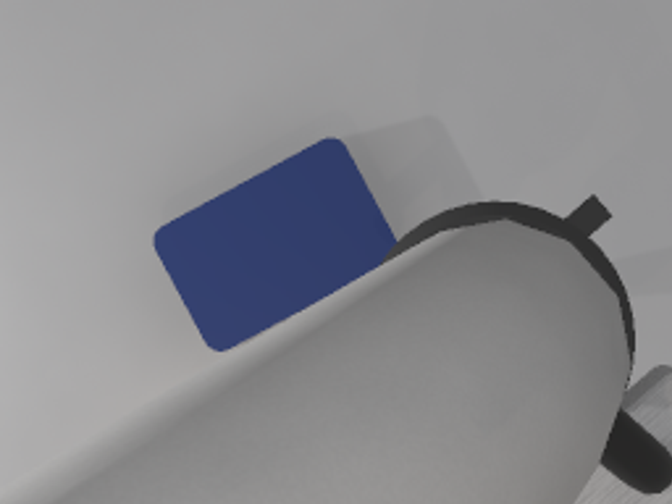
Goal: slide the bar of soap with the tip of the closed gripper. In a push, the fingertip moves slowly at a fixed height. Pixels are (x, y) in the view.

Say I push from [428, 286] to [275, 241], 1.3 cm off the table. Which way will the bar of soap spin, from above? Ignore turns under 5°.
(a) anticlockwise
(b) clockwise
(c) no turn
a
